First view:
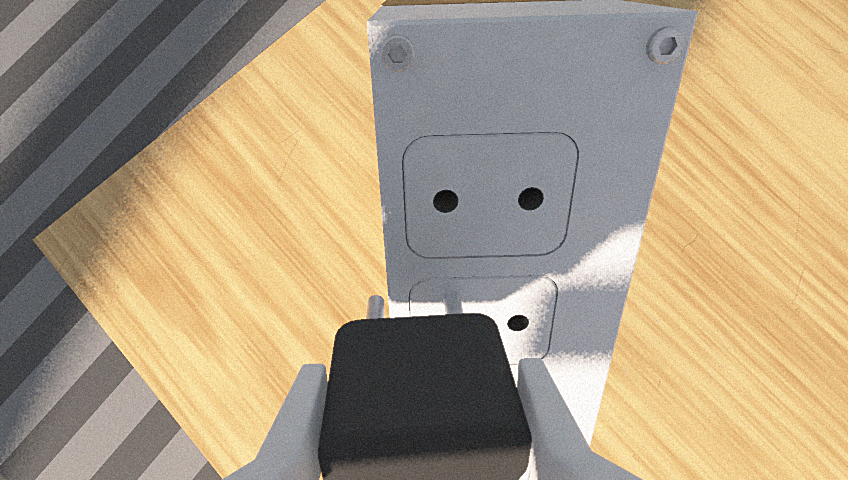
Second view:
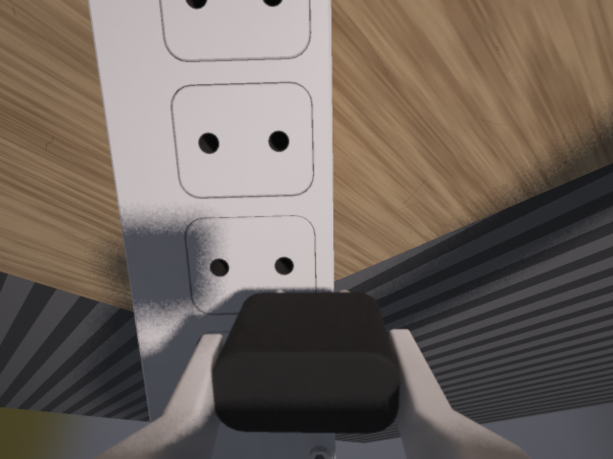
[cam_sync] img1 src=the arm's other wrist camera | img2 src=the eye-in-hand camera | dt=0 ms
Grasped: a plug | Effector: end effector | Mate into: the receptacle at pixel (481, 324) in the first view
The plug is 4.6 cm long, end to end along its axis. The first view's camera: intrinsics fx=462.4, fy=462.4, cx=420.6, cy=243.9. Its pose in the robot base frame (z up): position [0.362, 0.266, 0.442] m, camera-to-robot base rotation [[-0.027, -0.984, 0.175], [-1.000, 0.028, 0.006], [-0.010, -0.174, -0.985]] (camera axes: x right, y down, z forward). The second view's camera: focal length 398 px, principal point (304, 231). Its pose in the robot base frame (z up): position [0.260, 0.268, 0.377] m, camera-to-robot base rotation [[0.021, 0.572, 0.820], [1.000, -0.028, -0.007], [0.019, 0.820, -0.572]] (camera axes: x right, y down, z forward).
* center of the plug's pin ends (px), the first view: (413, 298)
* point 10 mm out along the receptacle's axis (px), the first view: (486, 350)
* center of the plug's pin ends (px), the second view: (312, 296)
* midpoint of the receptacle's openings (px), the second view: (251, 266)
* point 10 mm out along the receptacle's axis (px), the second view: (247, 279)
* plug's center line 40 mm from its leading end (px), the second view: (305, 377)
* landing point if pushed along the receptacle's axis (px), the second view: (312, 295)
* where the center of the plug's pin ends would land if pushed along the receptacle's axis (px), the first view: (413, 296)

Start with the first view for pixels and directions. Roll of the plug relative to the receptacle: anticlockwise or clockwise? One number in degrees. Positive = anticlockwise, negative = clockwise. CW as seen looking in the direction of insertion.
0.0

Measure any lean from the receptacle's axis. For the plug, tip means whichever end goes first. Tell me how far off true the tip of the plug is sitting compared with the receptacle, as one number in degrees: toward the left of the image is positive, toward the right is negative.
3.0°

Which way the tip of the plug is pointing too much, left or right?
It points too much to the left.

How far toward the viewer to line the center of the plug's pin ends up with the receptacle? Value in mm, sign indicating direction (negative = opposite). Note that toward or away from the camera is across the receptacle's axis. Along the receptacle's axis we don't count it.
-10.8

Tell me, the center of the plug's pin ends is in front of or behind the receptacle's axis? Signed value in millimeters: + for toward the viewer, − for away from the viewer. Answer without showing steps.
10.8
